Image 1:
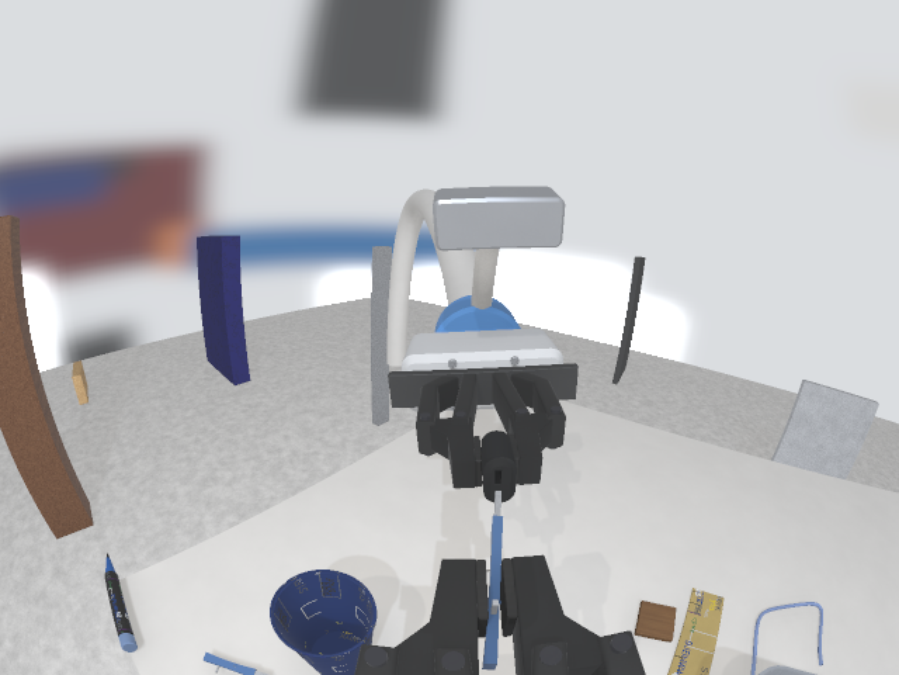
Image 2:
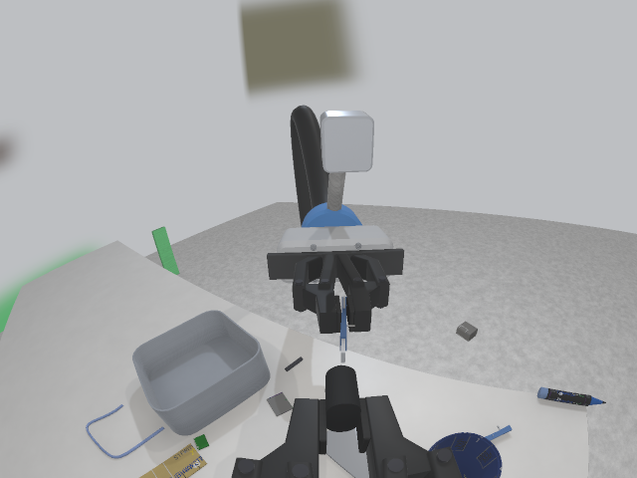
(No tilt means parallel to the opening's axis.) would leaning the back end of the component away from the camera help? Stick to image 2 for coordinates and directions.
no
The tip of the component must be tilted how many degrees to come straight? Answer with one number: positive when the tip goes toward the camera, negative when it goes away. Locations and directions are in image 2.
-10°
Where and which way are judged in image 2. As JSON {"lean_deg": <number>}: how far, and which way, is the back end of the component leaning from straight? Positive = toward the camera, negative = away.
{"lean_deg": -10}
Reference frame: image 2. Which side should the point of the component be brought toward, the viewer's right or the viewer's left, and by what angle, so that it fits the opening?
The viewer's right, 5°
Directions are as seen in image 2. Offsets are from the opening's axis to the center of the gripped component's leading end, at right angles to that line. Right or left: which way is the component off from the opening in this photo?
It's off to the right.
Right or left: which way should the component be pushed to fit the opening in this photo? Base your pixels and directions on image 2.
It should be pushed to the left.
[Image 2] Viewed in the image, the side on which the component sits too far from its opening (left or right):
Right
